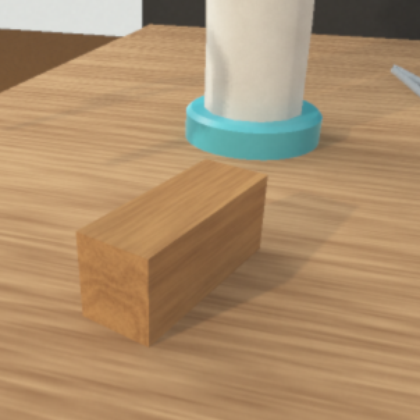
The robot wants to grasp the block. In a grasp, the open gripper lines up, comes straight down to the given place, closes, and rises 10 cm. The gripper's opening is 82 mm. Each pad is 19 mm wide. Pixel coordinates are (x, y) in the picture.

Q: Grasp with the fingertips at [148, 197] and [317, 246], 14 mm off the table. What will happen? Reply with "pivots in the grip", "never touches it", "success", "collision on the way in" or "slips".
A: success
